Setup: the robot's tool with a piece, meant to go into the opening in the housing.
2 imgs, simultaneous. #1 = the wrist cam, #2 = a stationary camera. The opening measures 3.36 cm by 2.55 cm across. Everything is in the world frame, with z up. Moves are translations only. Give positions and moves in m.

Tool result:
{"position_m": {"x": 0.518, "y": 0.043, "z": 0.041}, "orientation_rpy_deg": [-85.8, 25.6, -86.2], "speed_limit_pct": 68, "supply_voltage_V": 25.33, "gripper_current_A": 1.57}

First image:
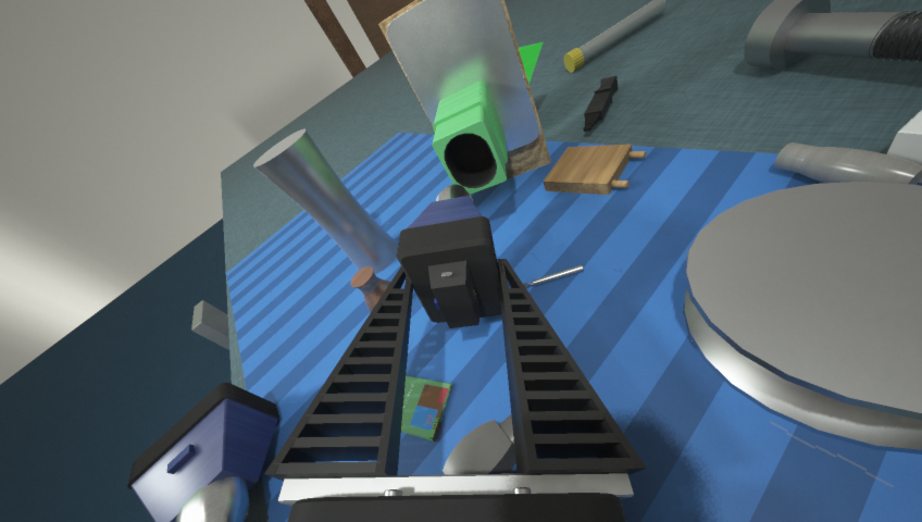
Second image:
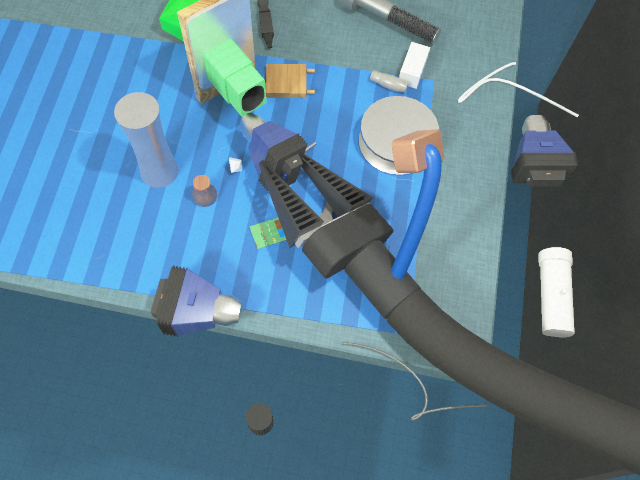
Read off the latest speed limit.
68%
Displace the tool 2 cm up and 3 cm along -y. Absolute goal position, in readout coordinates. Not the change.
{"x": 0.518, "y": 0.013, "z": 0.061}
